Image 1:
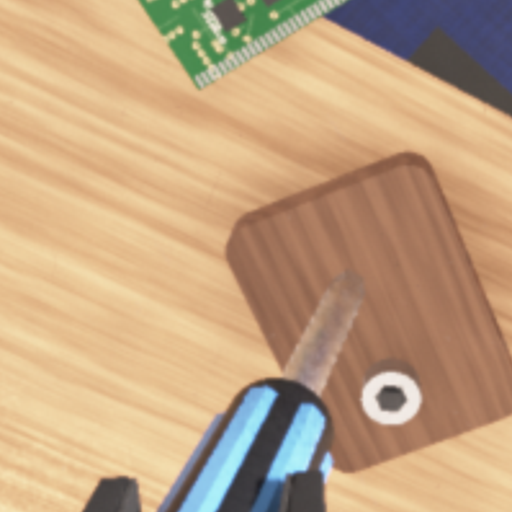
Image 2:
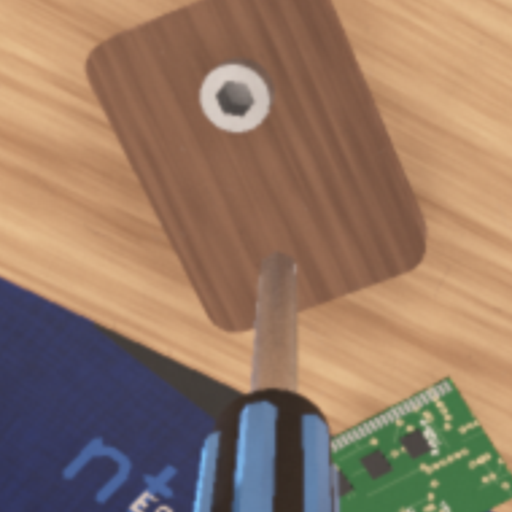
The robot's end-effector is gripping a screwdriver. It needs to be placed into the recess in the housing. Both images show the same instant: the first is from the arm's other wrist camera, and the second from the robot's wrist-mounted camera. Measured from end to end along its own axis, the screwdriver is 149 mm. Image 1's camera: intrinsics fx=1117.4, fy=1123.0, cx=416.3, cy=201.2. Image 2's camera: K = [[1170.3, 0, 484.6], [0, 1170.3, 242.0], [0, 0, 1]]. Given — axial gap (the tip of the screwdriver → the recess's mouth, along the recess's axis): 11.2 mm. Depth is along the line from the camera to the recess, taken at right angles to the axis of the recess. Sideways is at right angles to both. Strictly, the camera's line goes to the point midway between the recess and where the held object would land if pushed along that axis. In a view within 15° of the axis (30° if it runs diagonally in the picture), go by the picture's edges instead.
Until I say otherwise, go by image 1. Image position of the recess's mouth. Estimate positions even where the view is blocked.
(391, 398)

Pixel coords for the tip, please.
(349, 284)

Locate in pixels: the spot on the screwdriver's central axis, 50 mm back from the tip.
(312, 360)

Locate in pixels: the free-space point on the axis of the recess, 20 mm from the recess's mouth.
(390, 434)

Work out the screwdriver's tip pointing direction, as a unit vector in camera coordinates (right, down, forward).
[0.12, -0.28, 0.95]

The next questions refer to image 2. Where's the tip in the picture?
(278, 267)

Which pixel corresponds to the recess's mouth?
(234, 98)

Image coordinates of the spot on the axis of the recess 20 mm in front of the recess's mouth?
(219, 117)

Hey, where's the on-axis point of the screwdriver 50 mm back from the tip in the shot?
(275, 358)

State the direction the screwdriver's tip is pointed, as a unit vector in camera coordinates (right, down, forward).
[-0.15, -0.38, 0.91]

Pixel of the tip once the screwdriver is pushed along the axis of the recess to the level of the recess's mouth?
(284, 252)

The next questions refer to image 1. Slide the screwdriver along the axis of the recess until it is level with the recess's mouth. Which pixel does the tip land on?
(351, 269)

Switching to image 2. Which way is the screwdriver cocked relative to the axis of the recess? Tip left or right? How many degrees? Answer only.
Left, 8°

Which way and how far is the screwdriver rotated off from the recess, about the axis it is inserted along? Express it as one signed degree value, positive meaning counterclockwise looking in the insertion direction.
-20°

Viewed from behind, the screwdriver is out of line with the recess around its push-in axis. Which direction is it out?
Clockwise

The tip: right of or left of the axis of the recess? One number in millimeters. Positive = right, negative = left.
30.4

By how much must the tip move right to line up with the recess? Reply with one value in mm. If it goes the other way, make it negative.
-30.4

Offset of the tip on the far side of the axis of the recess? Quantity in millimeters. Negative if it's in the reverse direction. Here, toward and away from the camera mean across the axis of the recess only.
30.4

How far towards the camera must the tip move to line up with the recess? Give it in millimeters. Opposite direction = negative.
30.4
